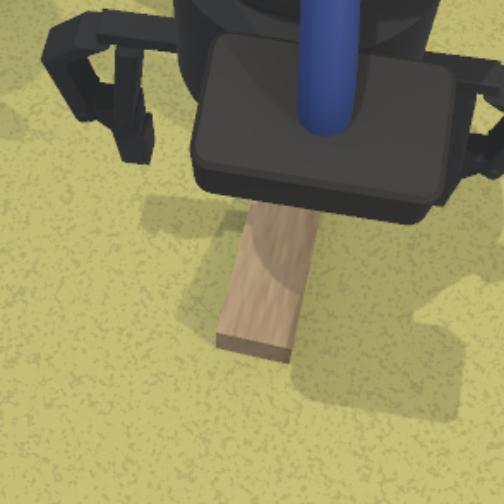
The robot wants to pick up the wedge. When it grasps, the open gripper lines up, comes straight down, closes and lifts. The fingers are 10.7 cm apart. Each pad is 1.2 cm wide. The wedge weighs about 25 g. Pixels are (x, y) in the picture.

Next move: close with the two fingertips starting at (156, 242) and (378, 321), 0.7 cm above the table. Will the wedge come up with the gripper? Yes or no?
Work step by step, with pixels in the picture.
Way in: clear.
The fingers overlap it by 0.9 cm from their tips.
Width at the pads: 3.4 cm
Once gripped, the pads press on it about 5° from head-on.
Weight: about 25 g
Center of mass: (272, 268), 0.7 cm horizontally from the middle of where it's gripped
The pads can hold that.
Answer: Yes
